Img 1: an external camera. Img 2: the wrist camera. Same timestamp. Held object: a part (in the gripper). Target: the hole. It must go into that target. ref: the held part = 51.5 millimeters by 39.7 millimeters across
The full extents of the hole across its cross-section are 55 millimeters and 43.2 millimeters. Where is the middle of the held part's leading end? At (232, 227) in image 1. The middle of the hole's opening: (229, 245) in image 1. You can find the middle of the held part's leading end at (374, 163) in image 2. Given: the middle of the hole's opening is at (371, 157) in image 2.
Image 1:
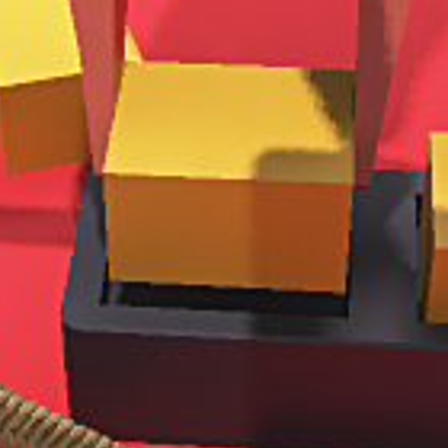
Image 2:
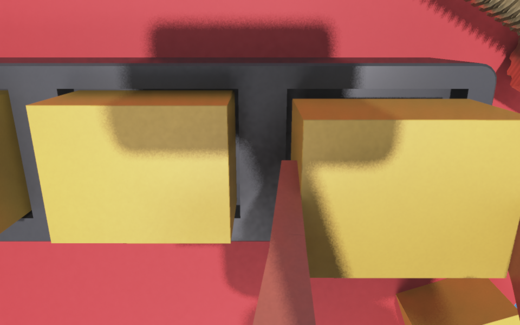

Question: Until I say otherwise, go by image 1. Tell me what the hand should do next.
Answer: It's lined up and straight, so slide it straight in.
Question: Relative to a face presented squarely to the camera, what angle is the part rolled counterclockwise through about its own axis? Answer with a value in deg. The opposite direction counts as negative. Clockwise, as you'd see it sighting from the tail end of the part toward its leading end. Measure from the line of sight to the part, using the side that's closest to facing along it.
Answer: -3
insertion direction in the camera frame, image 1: [0.03, 0.74, 0.67]
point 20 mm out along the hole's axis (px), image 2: (391, 178)
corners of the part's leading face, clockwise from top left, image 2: (292, 98), (469, 98), (448, 222), (289, 222)
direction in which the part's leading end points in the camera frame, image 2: [0.00, -0.31, 0.95]
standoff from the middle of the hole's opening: 5.4 mm
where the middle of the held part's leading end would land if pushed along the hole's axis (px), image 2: (369, 158)
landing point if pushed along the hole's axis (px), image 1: (232, 244)
